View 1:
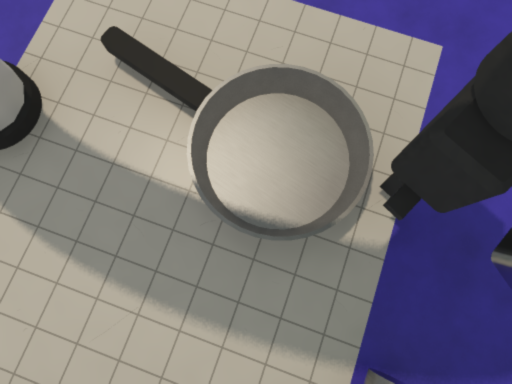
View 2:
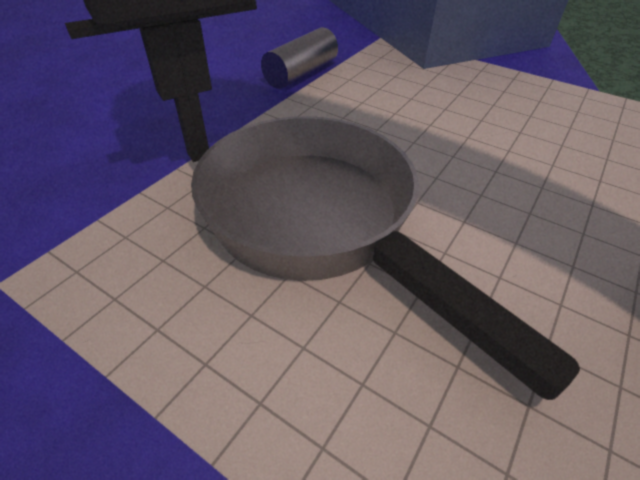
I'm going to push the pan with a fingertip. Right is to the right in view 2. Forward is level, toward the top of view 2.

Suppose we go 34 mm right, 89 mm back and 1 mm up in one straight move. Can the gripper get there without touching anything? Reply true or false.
false
